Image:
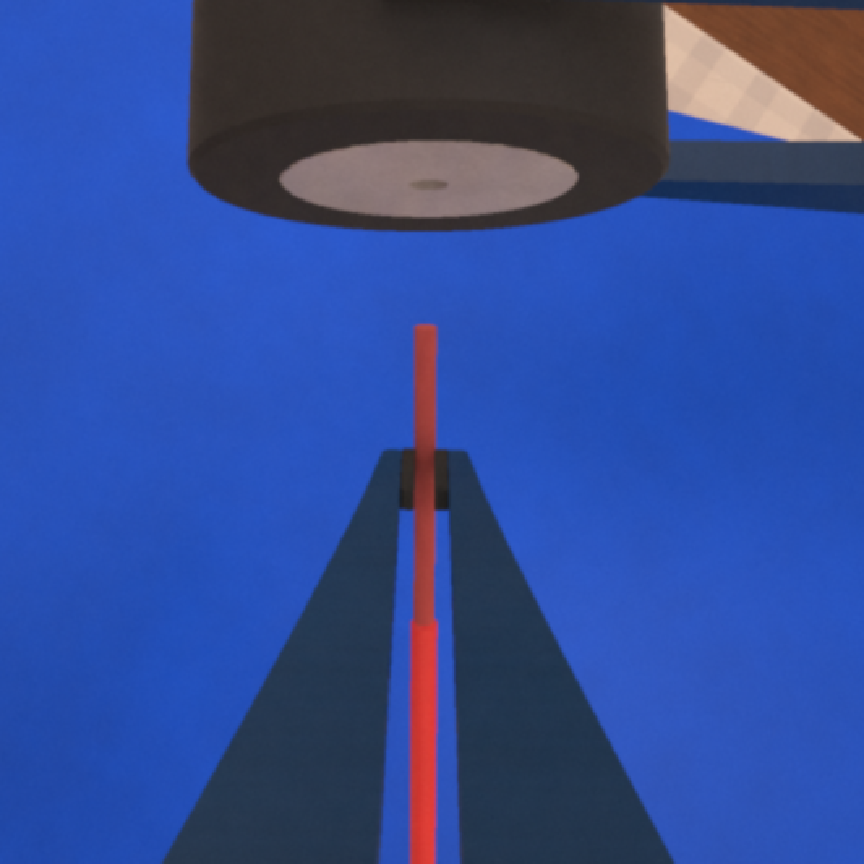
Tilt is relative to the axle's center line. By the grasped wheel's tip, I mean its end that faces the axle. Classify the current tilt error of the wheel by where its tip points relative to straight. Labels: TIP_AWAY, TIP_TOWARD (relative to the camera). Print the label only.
TIP_TOWARD
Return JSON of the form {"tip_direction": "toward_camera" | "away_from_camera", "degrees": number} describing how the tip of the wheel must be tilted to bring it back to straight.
{"tip_direction": "away_from_camera", "degrees": 21}
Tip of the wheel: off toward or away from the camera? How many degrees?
Toward, 21°
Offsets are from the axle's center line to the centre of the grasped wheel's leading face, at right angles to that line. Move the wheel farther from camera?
Yes
